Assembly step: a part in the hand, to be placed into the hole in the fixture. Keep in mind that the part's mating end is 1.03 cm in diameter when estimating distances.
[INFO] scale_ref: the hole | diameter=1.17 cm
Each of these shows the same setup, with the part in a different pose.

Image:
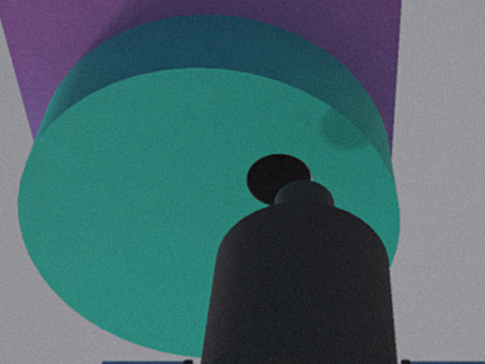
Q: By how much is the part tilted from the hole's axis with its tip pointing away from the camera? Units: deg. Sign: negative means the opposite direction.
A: 1
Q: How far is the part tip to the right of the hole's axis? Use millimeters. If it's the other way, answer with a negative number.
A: 4
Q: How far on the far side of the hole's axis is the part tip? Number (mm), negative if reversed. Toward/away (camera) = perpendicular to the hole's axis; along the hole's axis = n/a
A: -4
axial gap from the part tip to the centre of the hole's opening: 11 mm

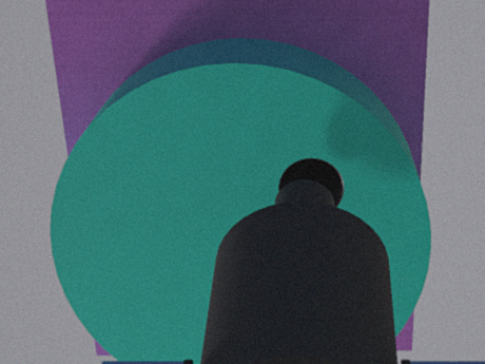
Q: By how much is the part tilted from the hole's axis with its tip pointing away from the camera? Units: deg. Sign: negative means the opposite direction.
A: -14
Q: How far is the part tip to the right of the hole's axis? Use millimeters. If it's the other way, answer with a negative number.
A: -1
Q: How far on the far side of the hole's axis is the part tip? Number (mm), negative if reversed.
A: -3
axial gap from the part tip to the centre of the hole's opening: 13 mm

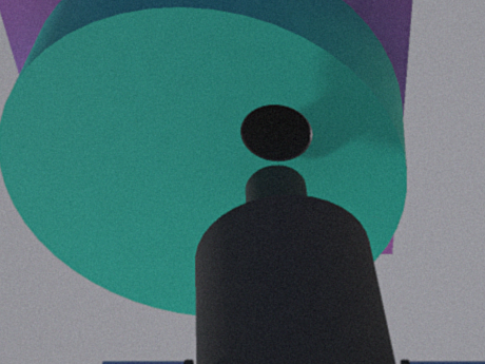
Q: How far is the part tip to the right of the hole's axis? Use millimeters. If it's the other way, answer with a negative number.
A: 1
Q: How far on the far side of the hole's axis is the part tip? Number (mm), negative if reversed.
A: 5
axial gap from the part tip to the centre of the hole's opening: 8 mm

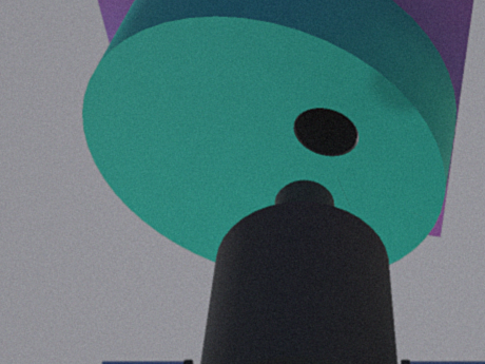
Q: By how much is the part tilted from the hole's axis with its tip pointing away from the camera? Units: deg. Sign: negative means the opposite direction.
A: 13
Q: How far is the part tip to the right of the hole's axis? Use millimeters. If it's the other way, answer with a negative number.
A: 0
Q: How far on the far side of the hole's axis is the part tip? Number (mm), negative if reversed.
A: 0
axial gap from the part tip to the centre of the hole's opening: 17 mm

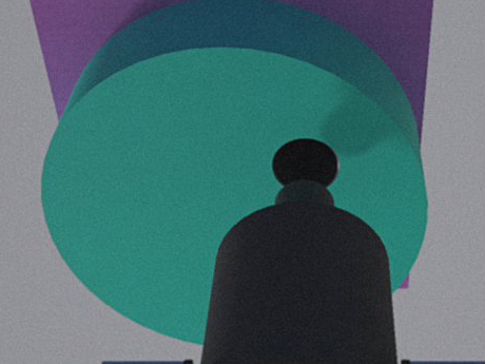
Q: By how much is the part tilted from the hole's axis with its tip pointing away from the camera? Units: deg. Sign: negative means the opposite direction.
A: 0
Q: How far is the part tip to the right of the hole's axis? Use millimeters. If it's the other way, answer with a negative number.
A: 0
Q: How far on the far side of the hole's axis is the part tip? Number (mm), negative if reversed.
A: 0
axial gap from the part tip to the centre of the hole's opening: 11 mm

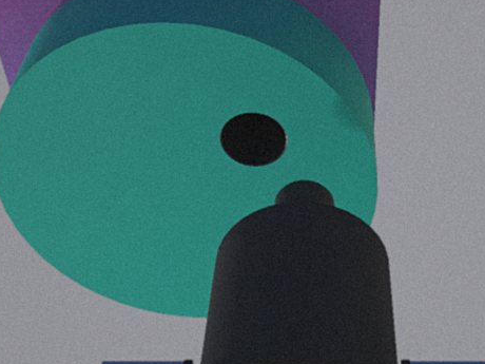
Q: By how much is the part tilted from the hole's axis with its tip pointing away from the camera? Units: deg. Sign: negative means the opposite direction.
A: 3
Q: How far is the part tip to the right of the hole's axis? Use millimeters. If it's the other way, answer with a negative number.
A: 10
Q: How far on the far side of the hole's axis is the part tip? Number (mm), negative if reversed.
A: 2
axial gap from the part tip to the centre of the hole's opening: 14 mm

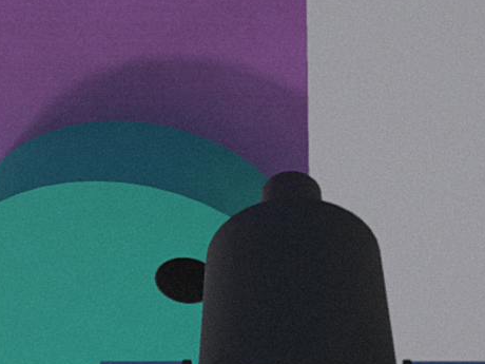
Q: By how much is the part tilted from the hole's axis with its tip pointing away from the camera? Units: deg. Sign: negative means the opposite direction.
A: -2
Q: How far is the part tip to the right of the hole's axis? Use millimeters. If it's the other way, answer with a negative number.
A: 17
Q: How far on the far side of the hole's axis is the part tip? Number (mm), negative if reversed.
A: -27
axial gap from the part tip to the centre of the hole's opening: 4 mm

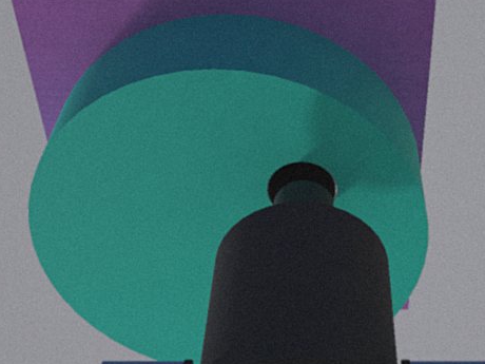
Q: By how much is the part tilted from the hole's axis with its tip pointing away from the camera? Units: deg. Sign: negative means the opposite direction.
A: 0
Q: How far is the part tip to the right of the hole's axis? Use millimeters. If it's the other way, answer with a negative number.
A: 0
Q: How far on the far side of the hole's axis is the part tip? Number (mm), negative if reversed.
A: 0
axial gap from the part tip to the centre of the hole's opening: 4 mm
